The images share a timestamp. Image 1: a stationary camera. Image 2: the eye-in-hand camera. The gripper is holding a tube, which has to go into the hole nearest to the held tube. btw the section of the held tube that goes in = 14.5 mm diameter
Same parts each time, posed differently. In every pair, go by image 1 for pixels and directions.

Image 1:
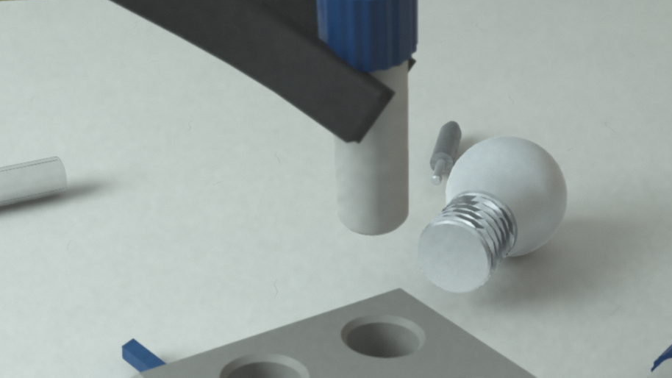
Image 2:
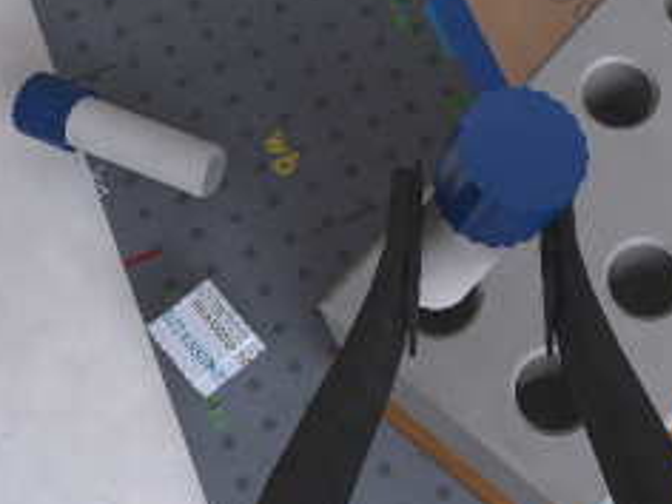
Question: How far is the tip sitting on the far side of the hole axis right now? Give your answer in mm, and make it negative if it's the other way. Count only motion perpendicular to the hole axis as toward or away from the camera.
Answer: 0.8
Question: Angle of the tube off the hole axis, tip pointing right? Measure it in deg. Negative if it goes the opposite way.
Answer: 3
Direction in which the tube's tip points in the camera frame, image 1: [0.04, 0.79, 0.61]

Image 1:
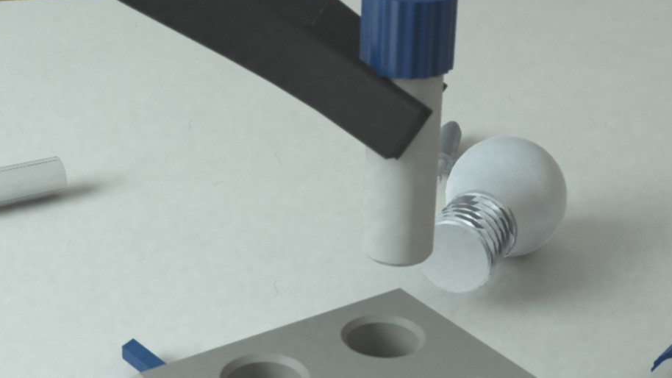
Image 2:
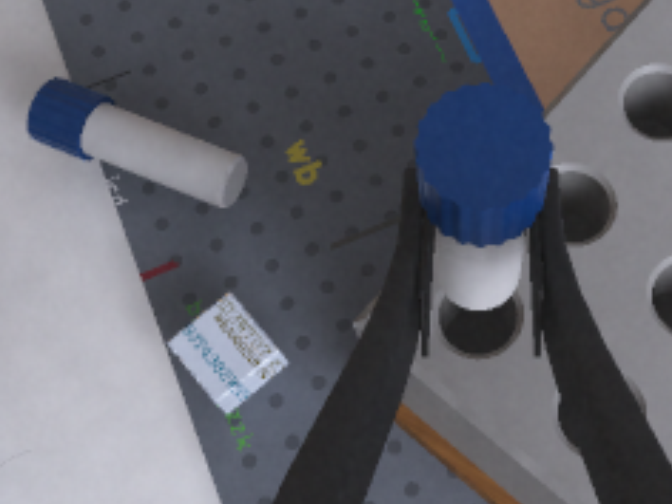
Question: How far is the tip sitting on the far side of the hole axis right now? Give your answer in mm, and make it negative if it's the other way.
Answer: -0.4
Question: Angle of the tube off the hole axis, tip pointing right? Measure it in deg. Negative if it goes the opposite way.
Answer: 0
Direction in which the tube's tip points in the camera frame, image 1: [-0.02, 0.91, 0.41]

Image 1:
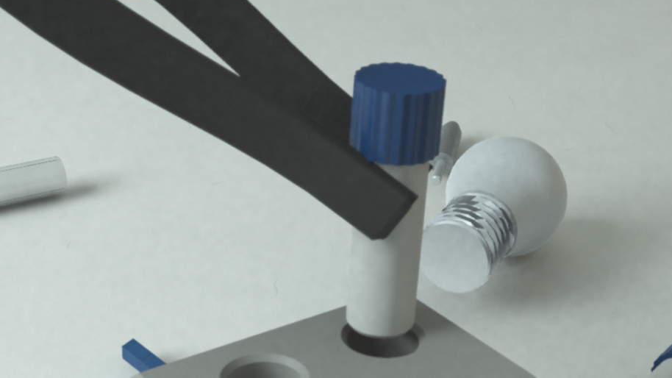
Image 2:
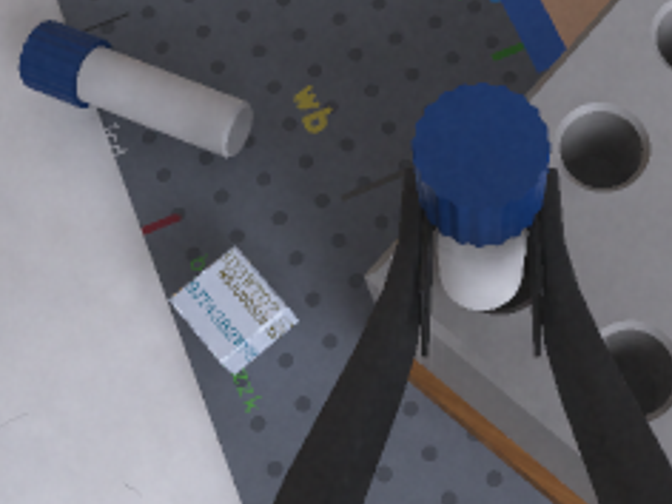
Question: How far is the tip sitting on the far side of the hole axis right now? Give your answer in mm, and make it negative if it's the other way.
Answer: 3.5
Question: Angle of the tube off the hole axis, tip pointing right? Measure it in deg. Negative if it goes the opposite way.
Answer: -2
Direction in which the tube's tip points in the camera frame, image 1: [-0.06, 0.91, 0.41]

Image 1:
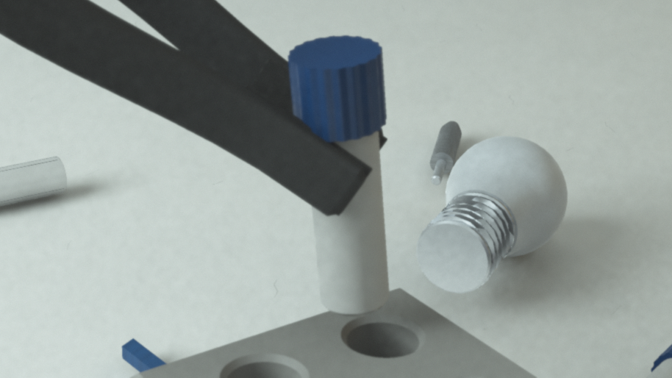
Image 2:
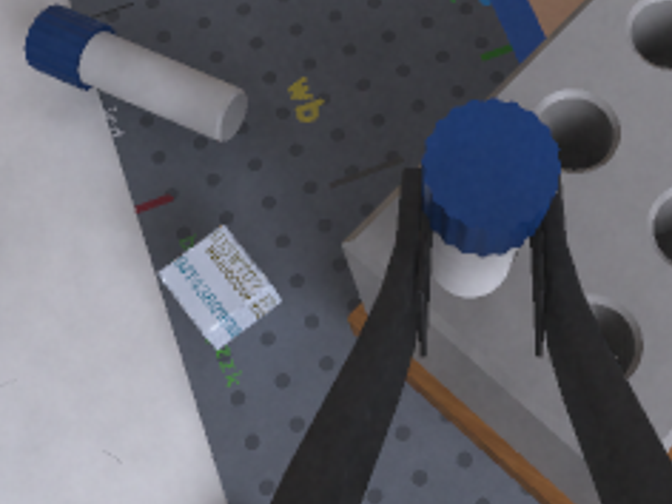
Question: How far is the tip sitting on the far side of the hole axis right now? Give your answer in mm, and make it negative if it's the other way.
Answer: 1.4
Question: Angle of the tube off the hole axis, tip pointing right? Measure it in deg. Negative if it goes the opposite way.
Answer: 6
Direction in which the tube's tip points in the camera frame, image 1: [0.08, 0.90, 0.44]
